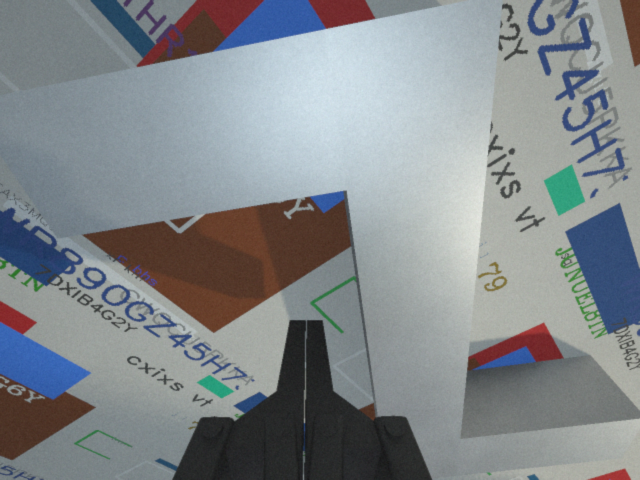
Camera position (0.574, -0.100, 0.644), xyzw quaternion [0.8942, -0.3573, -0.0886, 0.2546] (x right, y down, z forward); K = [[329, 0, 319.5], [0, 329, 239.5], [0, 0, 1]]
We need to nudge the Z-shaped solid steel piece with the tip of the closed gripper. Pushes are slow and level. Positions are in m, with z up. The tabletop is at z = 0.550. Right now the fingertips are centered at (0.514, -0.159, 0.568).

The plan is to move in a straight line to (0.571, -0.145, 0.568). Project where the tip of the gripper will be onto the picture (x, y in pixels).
(427, 201)

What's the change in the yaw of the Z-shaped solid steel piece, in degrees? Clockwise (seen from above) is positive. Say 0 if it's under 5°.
13

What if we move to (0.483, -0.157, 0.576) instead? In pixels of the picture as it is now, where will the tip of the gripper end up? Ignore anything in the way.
(236, 397)

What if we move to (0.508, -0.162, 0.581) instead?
(295, 386)

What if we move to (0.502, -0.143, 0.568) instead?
(245, 332)

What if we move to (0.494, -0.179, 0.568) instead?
(305, 391)

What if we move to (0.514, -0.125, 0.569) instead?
(222, 280)

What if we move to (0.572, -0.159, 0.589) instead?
(495, 280)

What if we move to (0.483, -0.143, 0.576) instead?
(200, 380)
